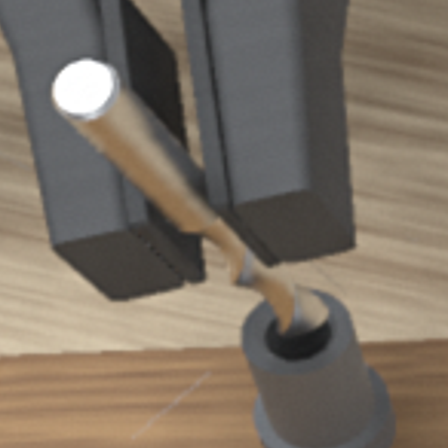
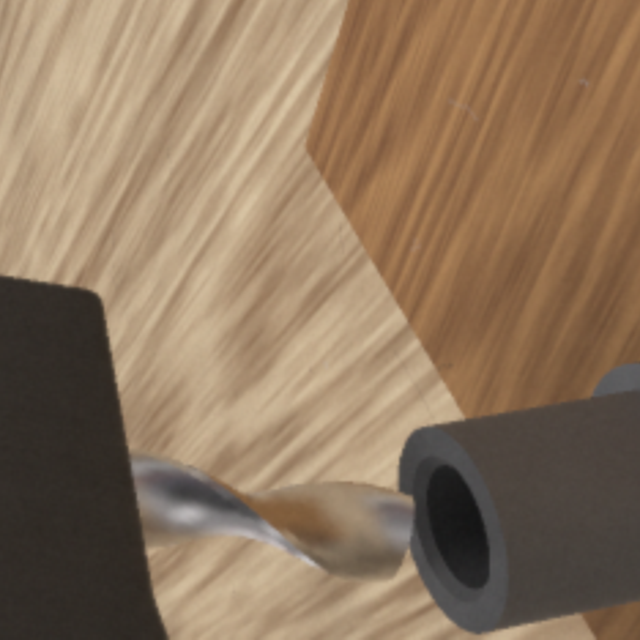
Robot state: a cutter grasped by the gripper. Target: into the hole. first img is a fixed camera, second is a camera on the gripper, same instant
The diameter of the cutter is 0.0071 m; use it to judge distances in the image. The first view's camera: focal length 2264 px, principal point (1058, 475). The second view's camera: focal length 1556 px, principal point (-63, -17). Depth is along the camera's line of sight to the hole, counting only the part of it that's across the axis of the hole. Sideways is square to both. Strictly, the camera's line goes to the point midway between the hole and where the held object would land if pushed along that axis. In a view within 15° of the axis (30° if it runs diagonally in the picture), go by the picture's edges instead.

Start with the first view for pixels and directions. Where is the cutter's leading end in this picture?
(304, 321)
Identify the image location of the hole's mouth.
(296, 331)
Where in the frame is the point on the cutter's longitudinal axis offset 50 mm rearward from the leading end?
(155, 164)
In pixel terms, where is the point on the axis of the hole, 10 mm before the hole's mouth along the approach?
(281, 286)
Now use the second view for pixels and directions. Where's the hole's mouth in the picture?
(449, 528)
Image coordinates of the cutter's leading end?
(399, 537)
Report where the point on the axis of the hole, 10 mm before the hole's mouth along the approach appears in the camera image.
(326, 551)
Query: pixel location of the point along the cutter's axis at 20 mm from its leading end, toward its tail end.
(141, 500)
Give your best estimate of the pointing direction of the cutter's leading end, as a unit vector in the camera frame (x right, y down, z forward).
[0.98, 0.18, 0.10]
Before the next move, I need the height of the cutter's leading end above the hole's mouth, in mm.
3.2 mm
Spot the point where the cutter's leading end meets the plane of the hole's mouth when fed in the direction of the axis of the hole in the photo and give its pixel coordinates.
(438, 530)
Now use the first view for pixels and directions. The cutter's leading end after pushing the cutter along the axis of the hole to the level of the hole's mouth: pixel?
(308, 335)
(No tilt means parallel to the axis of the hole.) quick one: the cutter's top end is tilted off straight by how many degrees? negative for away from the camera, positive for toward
+12°
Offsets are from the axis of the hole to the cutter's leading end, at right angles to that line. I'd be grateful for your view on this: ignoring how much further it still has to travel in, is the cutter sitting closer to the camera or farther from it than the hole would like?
closer
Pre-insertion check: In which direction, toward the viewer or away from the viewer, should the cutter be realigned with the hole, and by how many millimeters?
Away from the viewer, 1.3 mm
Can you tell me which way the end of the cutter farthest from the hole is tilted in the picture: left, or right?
Left
